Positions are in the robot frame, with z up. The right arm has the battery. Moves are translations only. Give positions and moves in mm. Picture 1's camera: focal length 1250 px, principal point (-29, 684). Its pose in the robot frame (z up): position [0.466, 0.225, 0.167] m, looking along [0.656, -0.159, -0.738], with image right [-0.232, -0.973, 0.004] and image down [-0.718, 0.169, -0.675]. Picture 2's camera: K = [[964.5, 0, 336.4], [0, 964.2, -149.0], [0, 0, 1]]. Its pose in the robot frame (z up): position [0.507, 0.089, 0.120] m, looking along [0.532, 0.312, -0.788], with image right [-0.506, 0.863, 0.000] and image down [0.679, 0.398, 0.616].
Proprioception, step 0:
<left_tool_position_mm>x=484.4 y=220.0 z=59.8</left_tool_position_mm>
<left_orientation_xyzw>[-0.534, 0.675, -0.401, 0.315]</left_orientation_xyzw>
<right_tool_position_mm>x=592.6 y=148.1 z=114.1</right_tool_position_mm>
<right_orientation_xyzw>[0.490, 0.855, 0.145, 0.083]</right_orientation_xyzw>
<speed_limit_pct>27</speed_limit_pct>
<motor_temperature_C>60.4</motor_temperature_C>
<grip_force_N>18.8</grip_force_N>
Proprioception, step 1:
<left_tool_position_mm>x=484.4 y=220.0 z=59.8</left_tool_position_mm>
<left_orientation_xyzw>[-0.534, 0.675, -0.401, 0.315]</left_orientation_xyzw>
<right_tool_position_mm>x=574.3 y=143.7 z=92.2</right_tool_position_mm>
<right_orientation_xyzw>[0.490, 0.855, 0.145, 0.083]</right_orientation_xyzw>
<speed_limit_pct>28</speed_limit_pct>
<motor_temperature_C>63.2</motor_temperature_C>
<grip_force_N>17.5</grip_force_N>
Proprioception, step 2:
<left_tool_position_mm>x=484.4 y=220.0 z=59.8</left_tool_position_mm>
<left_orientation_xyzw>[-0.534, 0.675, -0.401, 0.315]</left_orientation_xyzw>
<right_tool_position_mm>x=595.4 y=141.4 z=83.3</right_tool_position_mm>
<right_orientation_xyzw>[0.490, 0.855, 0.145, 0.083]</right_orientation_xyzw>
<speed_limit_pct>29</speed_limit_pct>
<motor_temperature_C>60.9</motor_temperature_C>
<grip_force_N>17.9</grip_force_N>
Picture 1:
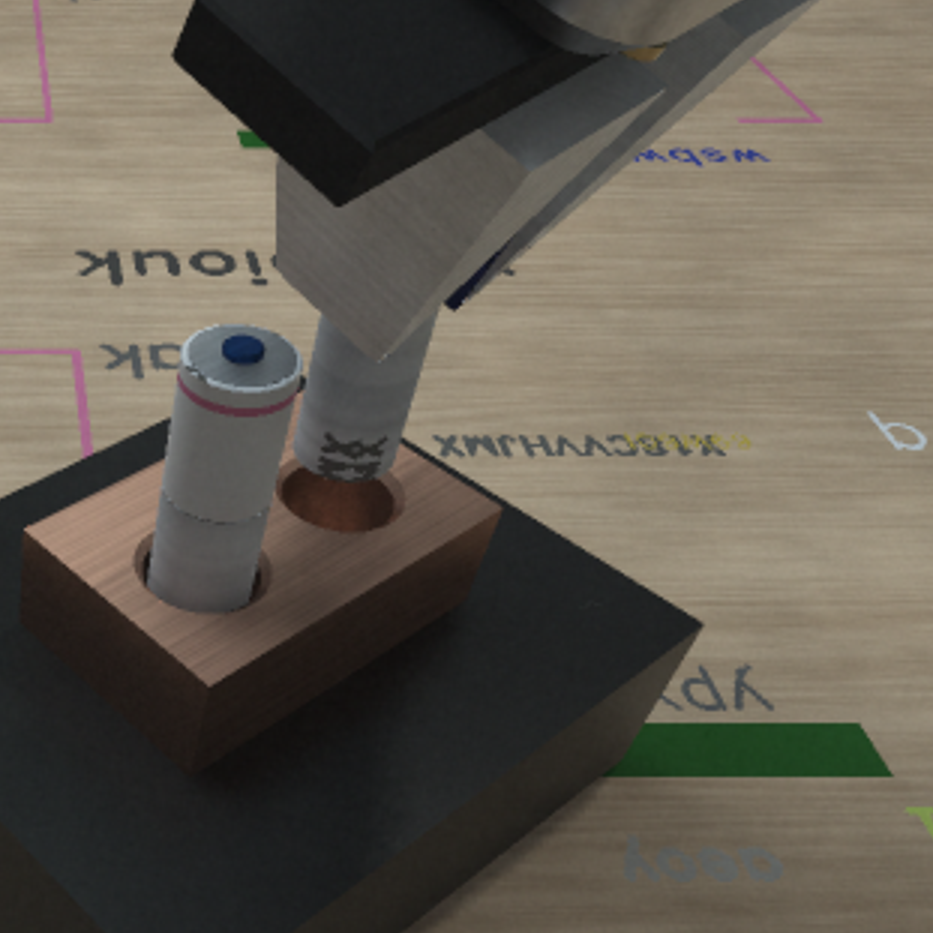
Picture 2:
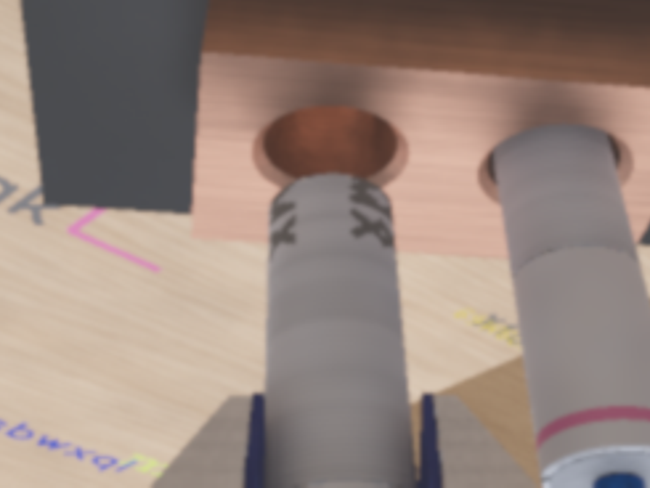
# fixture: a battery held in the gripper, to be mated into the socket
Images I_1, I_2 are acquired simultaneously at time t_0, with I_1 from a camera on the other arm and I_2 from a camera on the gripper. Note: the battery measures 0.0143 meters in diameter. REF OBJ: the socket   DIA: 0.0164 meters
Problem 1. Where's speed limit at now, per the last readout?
29%
